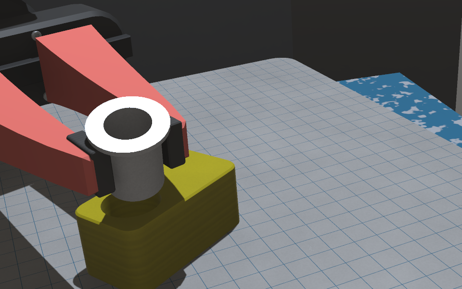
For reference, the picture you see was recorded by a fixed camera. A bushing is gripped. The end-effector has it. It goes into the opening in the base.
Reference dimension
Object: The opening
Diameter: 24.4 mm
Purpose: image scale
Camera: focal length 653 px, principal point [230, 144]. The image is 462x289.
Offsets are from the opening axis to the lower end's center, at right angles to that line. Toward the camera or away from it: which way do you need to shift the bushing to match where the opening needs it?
Away
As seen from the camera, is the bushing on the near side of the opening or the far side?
near
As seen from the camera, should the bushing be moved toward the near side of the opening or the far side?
far
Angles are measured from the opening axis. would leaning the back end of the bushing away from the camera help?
yes
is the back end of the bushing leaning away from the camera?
no
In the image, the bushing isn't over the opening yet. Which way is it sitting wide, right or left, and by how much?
Right, 3 mm
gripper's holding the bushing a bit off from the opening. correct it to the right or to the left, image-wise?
to the left
